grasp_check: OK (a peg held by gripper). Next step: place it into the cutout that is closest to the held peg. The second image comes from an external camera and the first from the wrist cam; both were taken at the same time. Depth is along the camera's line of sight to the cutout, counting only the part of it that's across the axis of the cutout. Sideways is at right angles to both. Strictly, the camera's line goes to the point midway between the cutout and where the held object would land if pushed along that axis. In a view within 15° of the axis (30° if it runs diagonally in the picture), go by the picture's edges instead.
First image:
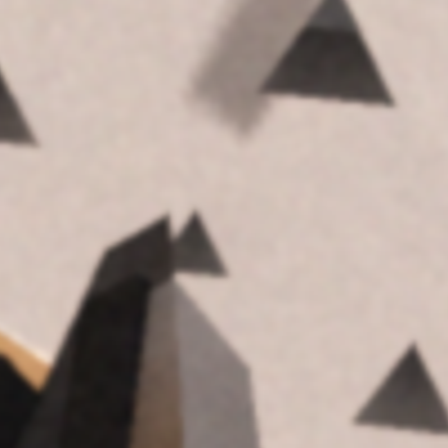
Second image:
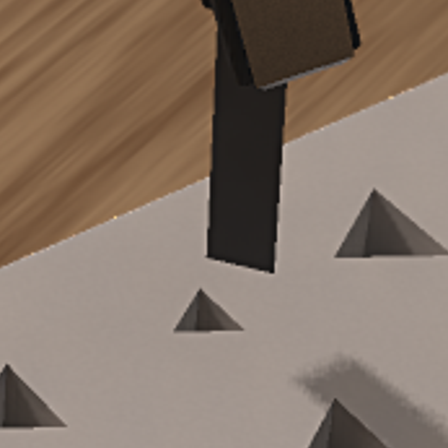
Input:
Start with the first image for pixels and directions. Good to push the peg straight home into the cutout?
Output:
No. Tilt the peg's tail end 4° to the left, pivoting on its leading end. Turn it 24° anticlockwise, as seen from its tail end. Move the peg 4 mm to the right and 1 mm further from the camera. Then slide it straight in.
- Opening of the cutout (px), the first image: (193, 252)
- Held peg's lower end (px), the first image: (149, 249)
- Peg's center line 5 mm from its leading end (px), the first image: (142, 267)
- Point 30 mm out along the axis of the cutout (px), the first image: (135, 355)
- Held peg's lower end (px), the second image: (245, 252)
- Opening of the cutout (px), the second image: (205, 316)
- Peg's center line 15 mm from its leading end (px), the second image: (251, 155)
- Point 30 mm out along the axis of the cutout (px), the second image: (229, 117)
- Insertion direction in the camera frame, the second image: [0.00, 0.79, 0.61]
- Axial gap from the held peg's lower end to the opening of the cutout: 9 mm
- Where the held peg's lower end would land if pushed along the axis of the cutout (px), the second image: (238, 309)
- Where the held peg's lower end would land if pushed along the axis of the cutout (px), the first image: (166, 223)

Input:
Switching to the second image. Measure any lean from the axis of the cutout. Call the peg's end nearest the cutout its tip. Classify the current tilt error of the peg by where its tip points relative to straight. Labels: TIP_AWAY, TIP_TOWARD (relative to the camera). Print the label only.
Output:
TIP_AWAY
